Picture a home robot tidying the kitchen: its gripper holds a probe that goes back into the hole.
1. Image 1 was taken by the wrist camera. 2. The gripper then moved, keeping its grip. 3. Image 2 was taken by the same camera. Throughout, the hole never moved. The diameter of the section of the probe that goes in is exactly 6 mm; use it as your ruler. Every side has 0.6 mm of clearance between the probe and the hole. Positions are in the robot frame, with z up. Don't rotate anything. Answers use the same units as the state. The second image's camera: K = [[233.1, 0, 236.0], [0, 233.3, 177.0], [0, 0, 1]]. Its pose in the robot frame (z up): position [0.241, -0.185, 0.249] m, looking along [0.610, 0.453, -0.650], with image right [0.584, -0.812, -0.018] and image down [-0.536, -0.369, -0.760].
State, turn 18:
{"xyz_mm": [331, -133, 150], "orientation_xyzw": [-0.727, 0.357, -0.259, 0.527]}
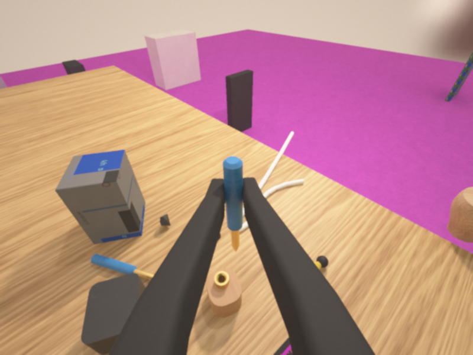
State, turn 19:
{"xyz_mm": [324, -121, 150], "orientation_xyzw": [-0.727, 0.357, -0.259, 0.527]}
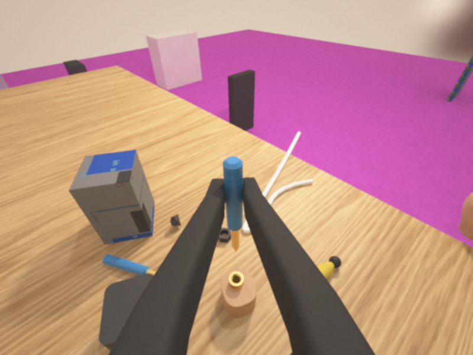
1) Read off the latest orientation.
[-0.727, 0.357, -0.259, 0.527]
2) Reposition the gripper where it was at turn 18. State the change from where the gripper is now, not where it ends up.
[7, -12, 0]
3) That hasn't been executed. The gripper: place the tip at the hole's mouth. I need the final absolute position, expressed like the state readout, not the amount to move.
[327, -118, 98]
